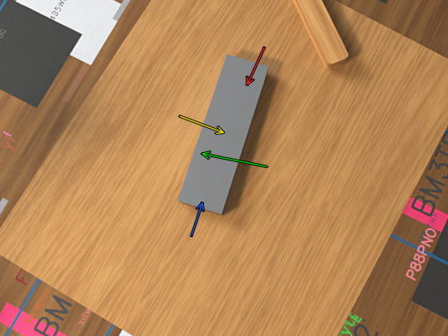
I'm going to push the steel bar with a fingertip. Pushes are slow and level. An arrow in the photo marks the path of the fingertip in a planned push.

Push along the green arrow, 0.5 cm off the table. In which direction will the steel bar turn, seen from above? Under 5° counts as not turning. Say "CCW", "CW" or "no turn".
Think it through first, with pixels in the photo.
The push goes from (266, 166) to (202, 153).
In the photo, it goes mostly left.
The center of mass is at (224, 134).
The push's line passes below the center of mass.
Pushing left, below the center of mass, turns it clockwise.
Answer: CW
